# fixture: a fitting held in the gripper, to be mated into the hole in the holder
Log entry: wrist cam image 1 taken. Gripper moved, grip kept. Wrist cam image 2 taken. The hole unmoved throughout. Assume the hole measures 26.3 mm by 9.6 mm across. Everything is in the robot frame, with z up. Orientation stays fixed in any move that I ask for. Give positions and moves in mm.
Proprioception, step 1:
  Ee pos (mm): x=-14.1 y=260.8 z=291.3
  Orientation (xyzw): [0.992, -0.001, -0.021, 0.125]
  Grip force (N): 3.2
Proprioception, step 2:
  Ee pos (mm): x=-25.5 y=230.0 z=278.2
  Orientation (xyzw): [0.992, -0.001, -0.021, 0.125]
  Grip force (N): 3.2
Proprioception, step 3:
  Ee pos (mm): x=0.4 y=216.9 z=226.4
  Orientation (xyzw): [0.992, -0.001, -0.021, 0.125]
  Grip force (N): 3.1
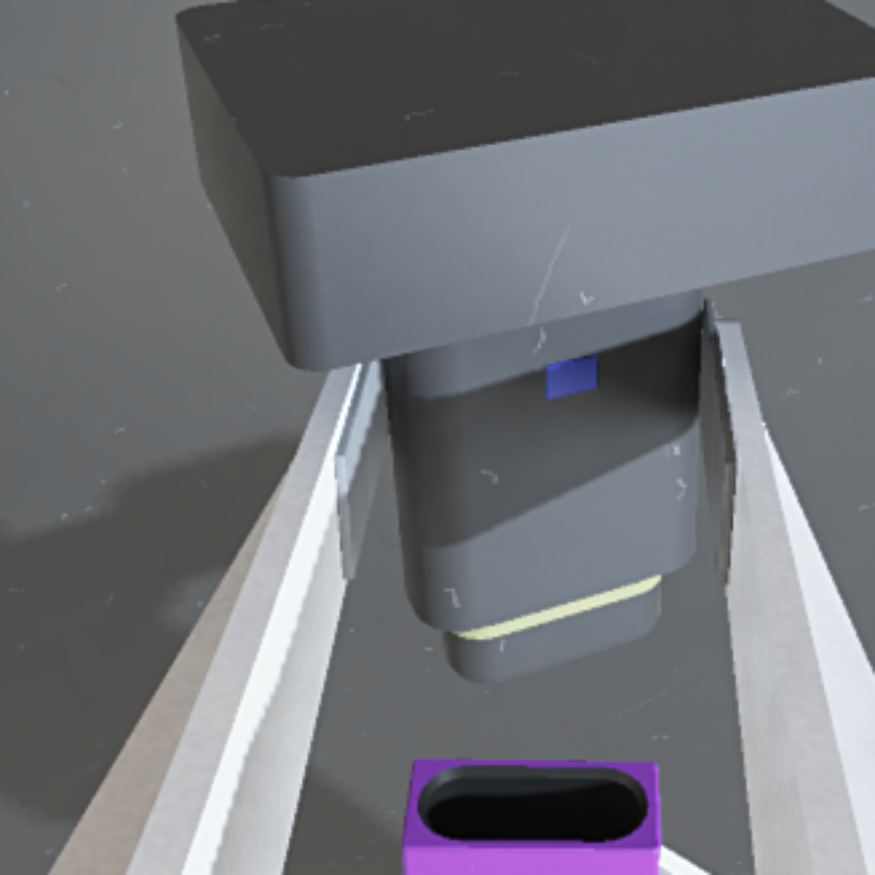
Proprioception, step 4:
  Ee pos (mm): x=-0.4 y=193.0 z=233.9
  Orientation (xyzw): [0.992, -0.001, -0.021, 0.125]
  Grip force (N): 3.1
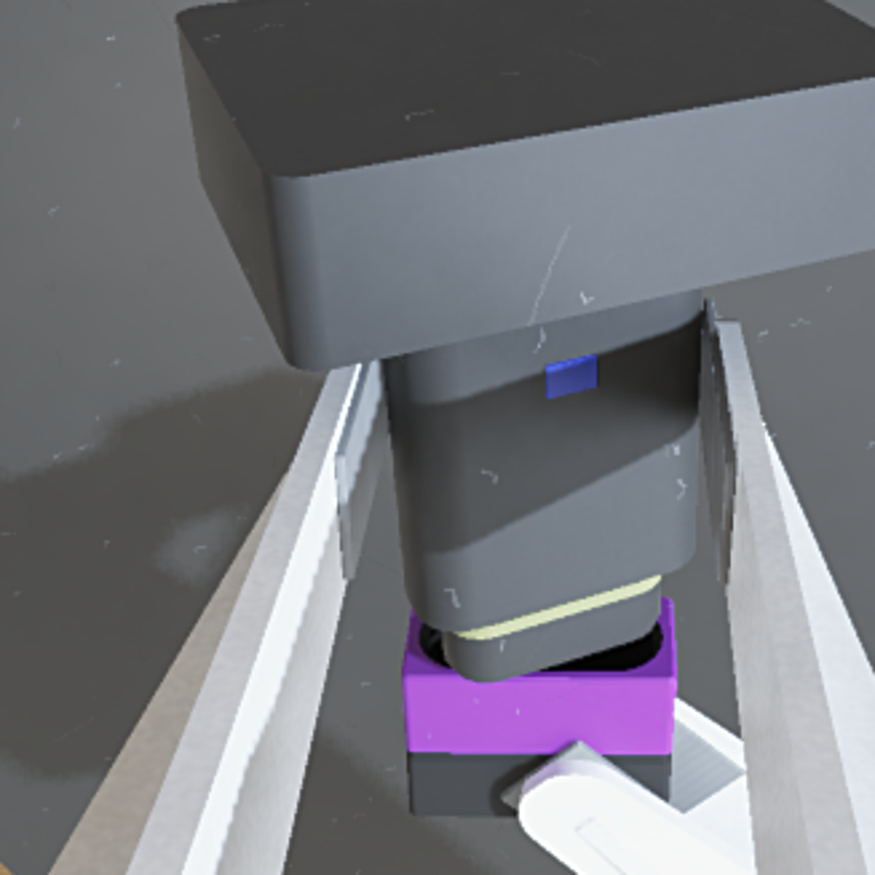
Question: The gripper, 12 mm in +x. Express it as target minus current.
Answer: x=12.0 y=0.0 z=0.0

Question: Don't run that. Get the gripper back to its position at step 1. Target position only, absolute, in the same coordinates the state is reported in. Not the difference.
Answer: x=-14.1 y=260.8 z=291.3

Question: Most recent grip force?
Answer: 3.1 N
